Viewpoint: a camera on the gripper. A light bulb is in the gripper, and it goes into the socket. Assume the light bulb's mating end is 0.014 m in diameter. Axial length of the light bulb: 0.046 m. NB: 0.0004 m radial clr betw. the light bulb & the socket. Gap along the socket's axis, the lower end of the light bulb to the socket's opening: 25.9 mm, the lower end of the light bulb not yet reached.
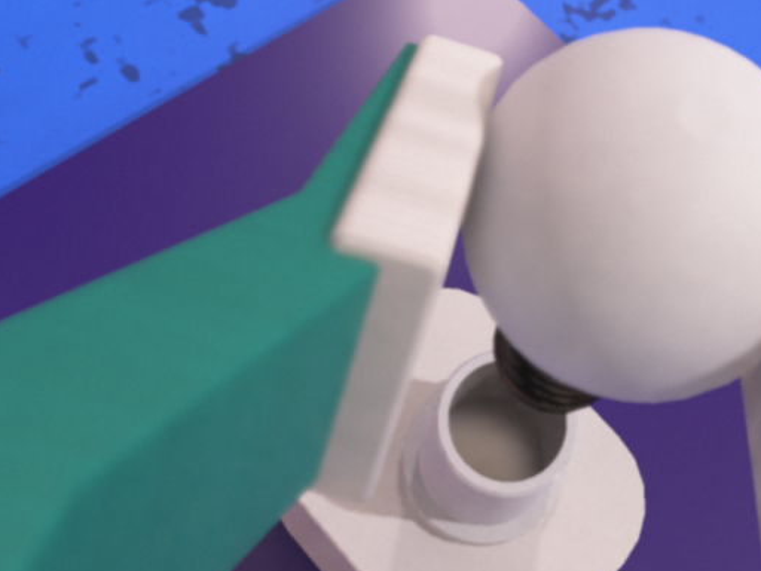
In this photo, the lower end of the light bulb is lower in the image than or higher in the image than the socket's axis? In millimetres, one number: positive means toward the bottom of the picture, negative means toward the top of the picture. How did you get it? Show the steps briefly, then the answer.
Leading end at [555, 349], socket at [508, 419]
Gap along the axis ≈ 25.9 mm
Pushed straight in, it lands at [507, 425]
Its miss has a component of 6.2 px toward the bottom of the picture
Scale that way ≈ 8.26 px/mm
Offset = 6.2 / 8.26 = 0.8 mm
So: 0.8
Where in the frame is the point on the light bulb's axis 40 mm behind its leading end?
[677, 158]
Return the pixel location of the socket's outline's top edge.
[511, 360]
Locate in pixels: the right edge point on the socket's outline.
[567, 424]
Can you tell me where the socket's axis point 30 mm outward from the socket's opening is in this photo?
[566, 327]
